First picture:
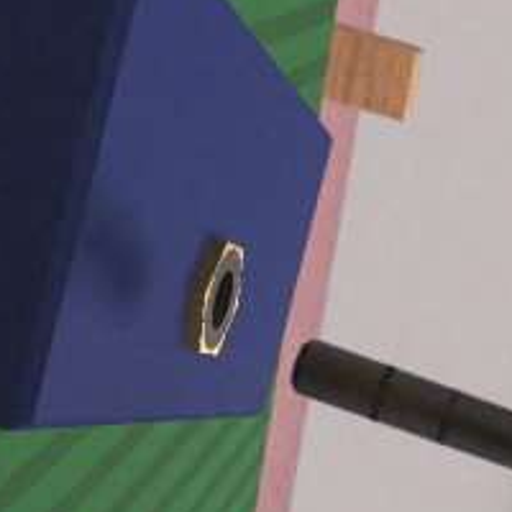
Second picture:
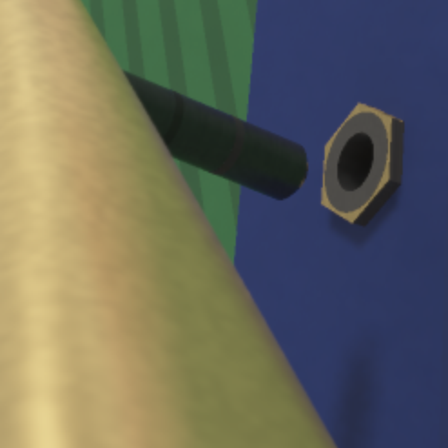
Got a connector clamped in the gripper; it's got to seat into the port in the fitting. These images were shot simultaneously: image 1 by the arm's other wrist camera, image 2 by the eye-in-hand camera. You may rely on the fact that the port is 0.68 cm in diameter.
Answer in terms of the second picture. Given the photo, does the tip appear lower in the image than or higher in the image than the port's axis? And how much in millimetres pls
Lower, 3.2 mm
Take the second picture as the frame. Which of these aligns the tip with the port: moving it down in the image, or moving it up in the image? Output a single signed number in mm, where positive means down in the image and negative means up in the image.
-3.2
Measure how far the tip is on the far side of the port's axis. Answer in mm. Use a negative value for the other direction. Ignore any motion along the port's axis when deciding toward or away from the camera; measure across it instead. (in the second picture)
-6.3
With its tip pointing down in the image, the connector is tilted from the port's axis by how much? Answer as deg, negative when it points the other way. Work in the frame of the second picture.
5
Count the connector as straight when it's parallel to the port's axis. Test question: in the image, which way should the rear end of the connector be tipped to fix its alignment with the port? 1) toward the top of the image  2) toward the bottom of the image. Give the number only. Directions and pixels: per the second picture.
2
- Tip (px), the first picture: x=297, y=362
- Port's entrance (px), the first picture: x=222, y=299
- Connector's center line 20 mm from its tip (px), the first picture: x=474, y=426
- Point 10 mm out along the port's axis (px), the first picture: x=311, y=323
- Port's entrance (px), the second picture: x=355, y=161
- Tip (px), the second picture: x=294, y=174
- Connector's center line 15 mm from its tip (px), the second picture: x=177, y=126
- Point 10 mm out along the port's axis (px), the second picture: x=278, y=138
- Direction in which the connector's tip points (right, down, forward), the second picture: [0.88, 0.36, 0.32]
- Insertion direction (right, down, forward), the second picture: [0.92, 0.29, 0.27]
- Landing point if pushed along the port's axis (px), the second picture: x=378, y=200
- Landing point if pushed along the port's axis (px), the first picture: x=199, y=336
